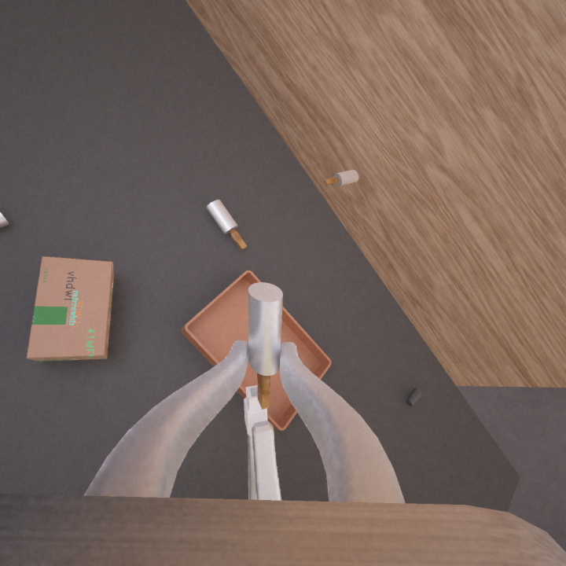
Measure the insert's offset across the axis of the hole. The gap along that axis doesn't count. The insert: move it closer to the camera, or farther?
Farther
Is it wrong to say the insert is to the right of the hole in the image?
No
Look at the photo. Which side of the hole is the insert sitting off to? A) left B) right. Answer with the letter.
B
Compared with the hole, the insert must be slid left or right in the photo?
Left
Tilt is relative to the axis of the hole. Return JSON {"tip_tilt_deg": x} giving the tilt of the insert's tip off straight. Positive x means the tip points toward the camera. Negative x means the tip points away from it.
{"tip_tilt_deg": -9}
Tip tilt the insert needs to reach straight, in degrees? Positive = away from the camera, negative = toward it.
-9°
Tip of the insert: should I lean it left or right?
Right.
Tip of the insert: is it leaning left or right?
Left.
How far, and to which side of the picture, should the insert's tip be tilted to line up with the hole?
2° to the right
